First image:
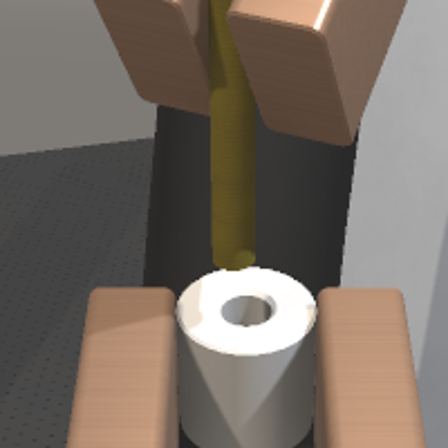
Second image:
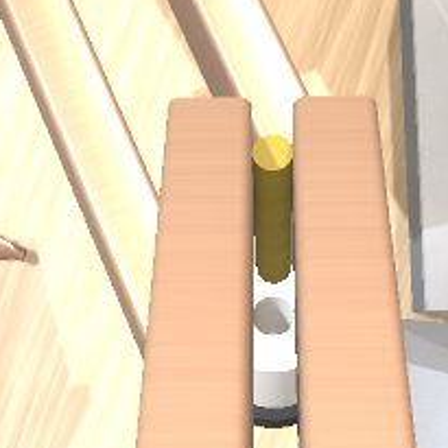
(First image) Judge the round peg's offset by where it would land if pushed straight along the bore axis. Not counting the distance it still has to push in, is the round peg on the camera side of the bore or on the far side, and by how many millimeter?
On the camera side, 3.1 mm.
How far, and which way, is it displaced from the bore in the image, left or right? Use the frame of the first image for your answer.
1.5 mm left
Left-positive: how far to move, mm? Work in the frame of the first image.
-1.5 mm
